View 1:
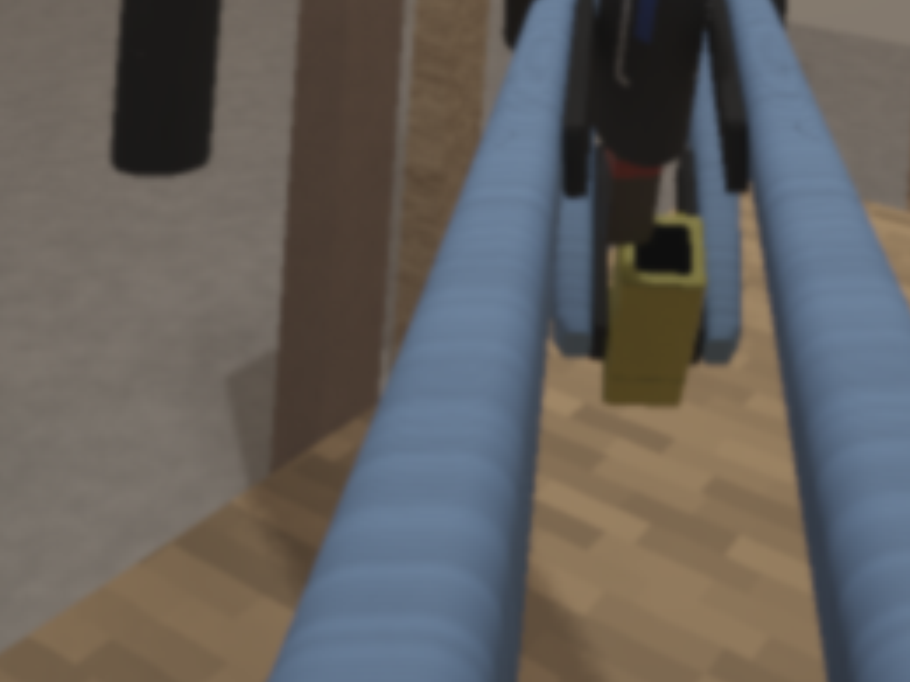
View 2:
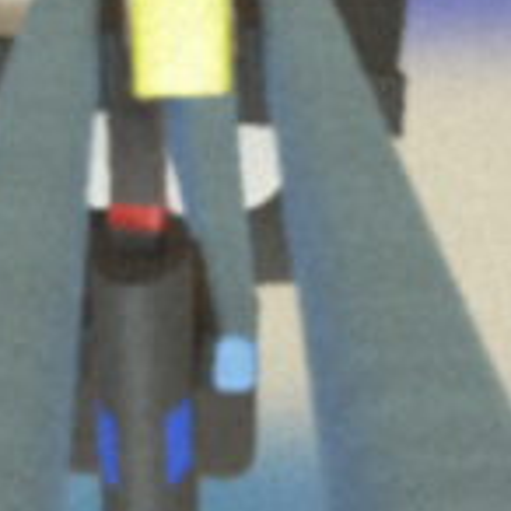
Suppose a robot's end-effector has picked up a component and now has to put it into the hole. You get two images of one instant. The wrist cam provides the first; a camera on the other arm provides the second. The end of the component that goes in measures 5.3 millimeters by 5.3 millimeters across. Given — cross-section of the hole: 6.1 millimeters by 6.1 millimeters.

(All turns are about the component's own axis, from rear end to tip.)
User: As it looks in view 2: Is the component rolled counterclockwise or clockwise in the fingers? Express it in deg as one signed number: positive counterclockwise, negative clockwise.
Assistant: -12

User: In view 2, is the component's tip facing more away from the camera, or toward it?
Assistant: Toward

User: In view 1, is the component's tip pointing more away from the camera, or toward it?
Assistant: Away
